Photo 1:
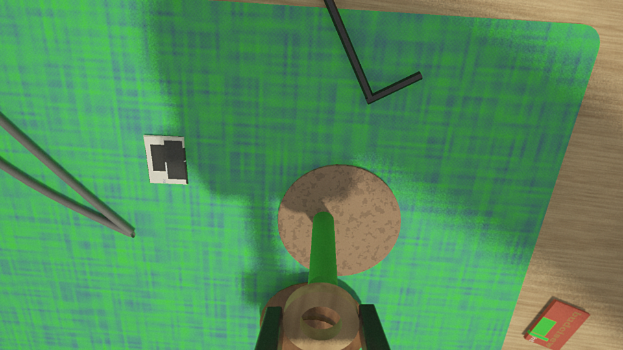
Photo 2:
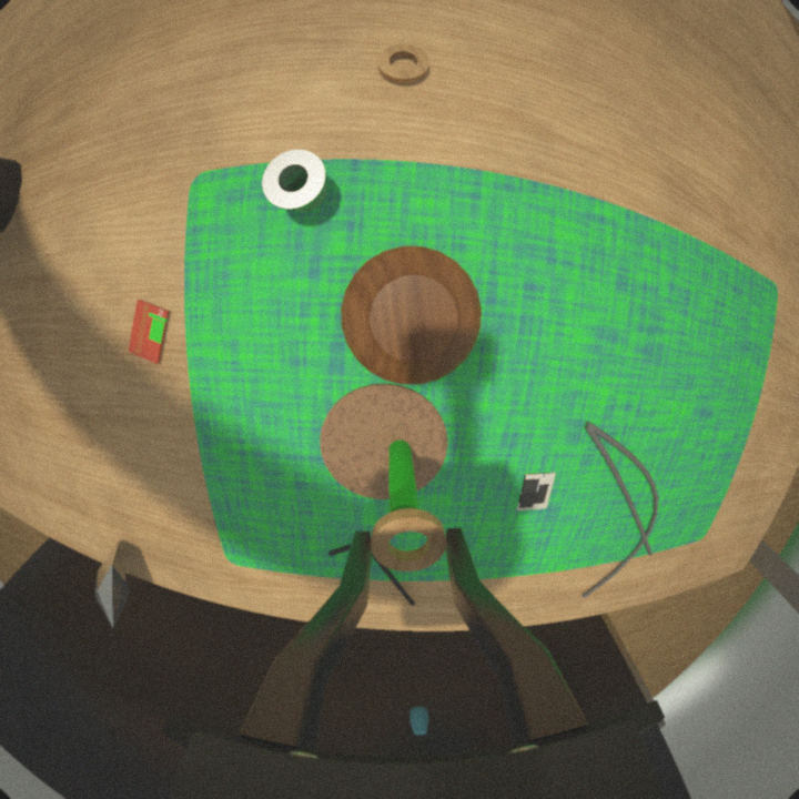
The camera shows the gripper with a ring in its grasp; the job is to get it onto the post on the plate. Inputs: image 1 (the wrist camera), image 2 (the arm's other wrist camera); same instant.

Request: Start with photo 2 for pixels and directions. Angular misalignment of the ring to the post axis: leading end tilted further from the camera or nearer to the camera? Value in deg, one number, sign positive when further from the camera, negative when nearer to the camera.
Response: 0
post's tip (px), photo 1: (322, 288)
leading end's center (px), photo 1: (320, 312)
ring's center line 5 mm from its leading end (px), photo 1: (320, 323)
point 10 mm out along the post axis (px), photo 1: (322, 306)
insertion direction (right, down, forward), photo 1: [0.04, -0.32, 0.95]
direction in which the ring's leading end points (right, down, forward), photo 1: [0.04, -0.32, 0.95]
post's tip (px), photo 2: (404, 516)
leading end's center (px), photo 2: (408, 536)
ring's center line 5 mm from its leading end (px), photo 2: (408, 546)
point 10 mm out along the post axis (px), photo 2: (406, 533)
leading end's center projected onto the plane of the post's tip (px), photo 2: (406, 515)
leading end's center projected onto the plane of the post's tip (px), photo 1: (321, 289)
